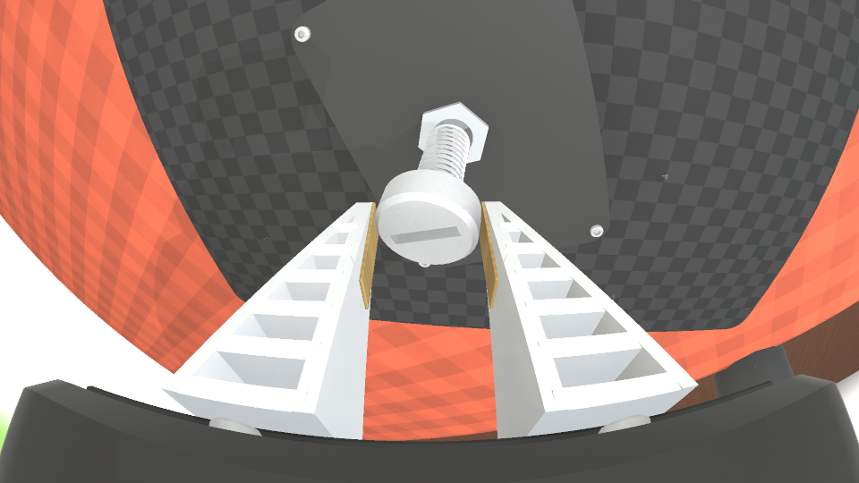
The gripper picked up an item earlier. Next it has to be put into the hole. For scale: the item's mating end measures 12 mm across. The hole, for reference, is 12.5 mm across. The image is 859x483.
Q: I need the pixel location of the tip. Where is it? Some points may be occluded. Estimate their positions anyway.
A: (449,140)
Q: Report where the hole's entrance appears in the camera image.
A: (452,137)
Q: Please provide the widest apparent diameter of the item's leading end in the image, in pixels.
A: 41
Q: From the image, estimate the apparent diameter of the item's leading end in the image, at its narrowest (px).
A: 33
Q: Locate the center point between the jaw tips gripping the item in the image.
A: (428,216)
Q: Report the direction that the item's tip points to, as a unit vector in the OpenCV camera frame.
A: [0.19, -0.76, 0.62]
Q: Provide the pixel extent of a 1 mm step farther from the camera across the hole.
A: 2.9
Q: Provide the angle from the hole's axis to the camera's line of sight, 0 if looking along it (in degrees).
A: 27
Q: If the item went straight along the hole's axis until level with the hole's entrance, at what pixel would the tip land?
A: (452,128)
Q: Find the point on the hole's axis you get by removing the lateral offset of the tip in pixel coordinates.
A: (449,149)
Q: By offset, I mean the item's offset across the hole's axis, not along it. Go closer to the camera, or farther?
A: Farther.
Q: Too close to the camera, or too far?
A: Too close.
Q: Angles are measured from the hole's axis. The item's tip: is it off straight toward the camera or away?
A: Toward, by 8°.
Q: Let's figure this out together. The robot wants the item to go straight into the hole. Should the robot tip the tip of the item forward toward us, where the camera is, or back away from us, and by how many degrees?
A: Back away from us, 8 degrees.
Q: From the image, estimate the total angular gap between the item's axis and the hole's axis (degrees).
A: 8
